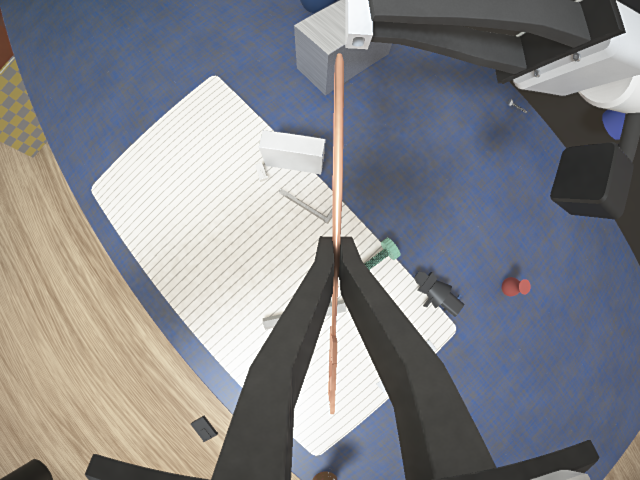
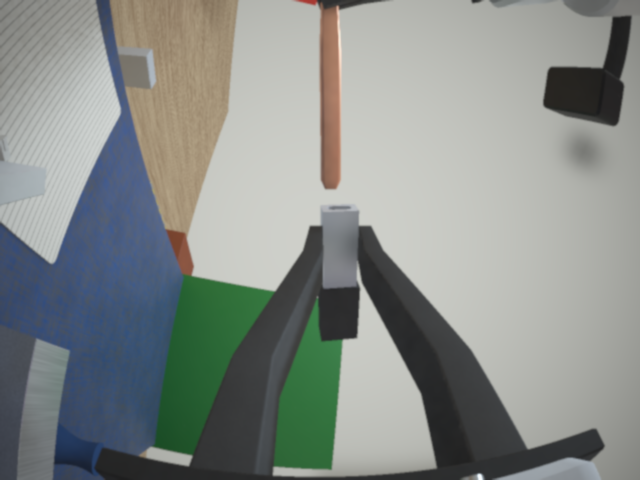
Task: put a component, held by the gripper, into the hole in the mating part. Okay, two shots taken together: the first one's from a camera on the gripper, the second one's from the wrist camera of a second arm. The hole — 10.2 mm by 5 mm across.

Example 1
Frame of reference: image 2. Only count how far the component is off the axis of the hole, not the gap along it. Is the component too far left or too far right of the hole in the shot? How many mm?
Left, 3.7 mm
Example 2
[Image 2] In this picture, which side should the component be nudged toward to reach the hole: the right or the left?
It should be nudged toward the right.
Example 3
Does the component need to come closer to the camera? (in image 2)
Yes.
